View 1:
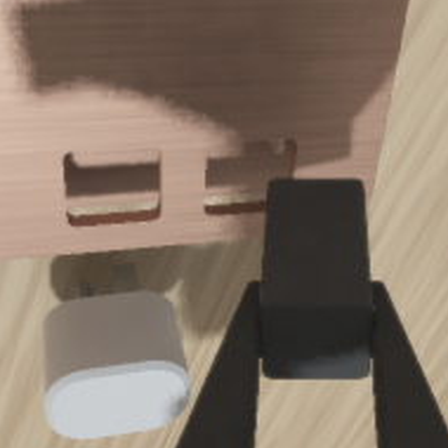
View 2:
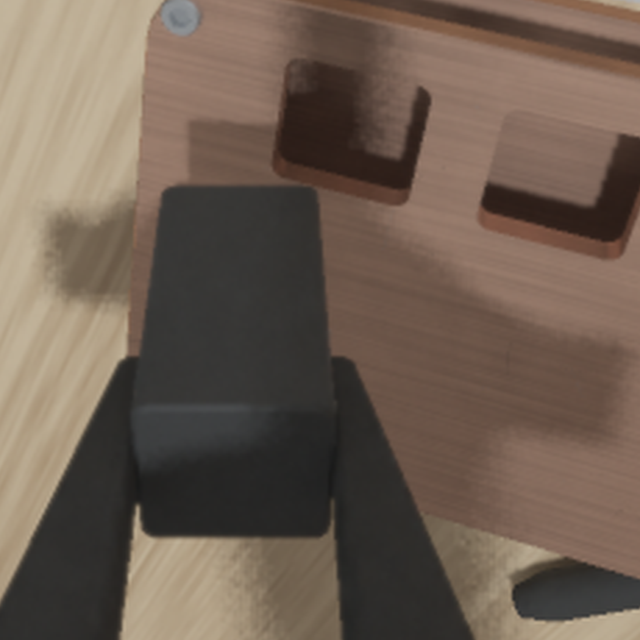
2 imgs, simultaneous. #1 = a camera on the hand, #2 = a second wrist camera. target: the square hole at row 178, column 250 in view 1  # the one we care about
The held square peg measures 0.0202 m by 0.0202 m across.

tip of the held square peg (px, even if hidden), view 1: (315, 214)
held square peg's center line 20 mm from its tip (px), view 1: (315, 279)
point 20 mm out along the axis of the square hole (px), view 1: (269, 233)
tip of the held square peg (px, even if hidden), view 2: (240, 245)
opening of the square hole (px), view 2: (348, 134)
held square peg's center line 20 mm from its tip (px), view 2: (237, 356)
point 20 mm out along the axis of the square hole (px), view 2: (318, 213)
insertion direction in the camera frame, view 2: [0.26, -0.47, 0.84]
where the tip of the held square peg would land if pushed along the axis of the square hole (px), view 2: (282, 154)
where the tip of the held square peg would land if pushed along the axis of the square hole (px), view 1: (290, 153)
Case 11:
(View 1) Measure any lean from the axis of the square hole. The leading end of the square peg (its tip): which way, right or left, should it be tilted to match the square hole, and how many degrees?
Left, 14°
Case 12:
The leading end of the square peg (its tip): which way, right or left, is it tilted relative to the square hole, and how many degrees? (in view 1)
Right, 14°
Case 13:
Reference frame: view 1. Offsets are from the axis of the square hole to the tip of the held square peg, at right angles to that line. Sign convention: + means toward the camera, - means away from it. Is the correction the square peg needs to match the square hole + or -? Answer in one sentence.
The correction is -.
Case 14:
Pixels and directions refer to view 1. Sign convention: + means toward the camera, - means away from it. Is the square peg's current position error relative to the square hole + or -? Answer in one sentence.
The error is +.
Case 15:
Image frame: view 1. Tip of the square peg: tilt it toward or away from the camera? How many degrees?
Toward, 5°
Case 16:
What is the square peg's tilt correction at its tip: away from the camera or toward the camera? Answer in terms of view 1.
The tip needs 5° toward the camera.
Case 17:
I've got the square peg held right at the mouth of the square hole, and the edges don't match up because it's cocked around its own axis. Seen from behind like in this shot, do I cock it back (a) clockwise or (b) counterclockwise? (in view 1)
a
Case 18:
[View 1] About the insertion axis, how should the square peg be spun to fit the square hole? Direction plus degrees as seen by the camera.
CW 7°
